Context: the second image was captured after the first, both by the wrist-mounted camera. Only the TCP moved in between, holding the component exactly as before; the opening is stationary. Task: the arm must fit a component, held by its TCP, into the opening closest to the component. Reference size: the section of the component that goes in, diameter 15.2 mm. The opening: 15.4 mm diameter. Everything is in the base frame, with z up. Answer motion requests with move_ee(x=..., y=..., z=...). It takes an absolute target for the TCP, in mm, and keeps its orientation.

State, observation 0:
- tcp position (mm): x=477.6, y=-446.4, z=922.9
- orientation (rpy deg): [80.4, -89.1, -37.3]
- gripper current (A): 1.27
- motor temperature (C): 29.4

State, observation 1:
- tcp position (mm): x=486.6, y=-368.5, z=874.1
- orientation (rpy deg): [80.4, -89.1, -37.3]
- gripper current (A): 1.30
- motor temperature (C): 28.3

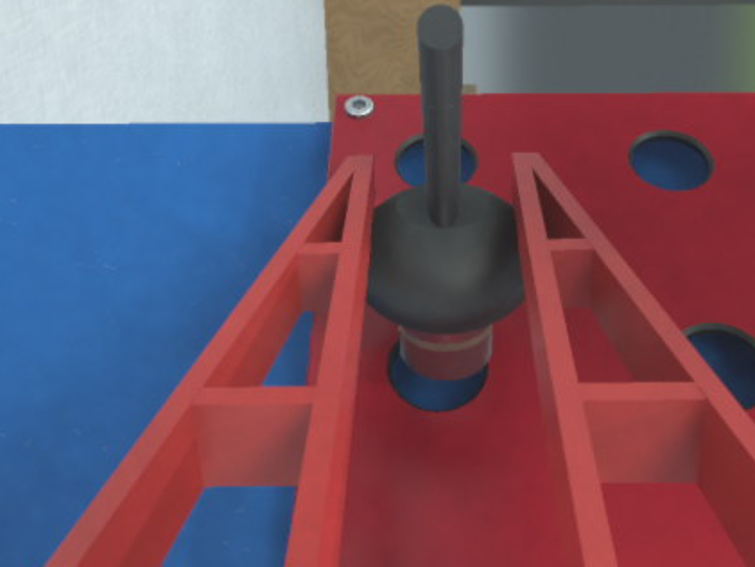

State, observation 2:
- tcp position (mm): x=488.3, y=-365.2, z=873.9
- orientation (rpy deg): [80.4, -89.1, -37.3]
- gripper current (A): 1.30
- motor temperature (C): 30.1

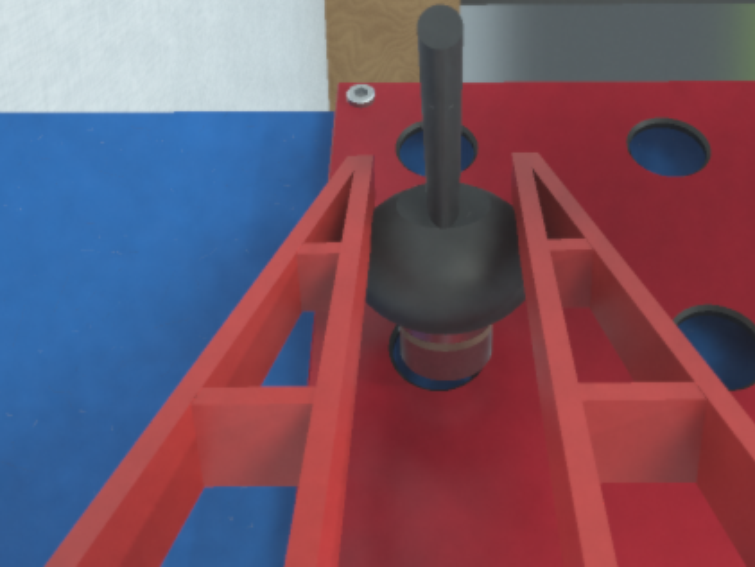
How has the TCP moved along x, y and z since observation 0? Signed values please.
x=10.7, y=81.2, z=-49.0
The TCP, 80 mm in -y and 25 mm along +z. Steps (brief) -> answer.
Now at x=488.3, y=-365.2, z=873.9
Move by x=0.0, y=-80.0, z=25.0
x: 488.3 + 0.0 = 488.3
y: -365.2 - 80.0 = -445.2
z: 873.9 + 25.0 = 898.9
=> move_ee(x=488.3, y=-445.2, z=898.9)
